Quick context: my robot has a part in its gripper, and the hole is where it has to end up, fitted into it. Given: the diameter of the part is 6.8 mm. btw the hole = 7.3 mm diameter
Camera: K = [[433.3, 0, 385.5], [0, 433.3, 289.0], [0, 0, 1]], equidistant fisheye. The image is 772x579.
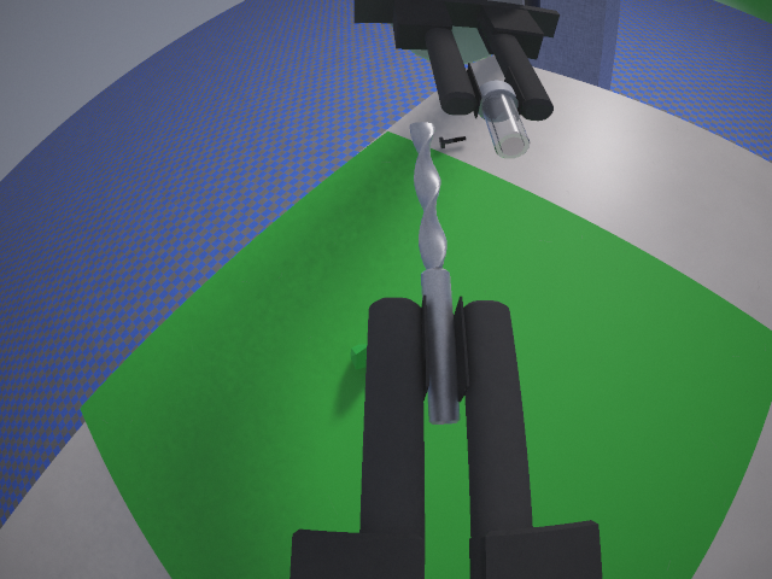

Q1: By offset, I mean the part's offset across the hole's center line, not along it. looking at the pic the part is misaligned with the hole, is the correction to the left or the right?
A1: to the right

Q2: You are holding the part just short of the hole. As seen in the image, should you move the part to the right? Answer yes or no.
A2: Yes

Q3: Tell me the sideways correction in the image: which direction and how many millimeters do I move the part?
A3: Right, 23.3 mm

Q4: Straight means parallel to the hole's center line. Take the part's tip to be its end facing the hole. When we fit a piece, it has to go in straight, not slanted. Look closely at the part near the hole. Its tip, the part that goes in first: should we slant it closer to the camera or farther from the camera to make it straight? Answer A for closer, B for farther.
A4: B

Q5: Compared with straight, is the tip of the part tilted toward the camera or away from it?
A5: The tip is tilted 13° toward the camera.

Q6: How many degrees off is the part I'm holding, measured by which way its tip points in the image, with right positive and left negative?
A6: 5°

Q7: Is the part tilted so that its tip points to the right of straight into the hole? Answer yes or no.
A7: yes

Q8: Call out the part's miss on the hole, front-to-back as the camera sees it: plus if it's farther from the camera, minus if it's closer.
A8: -16.3 mm
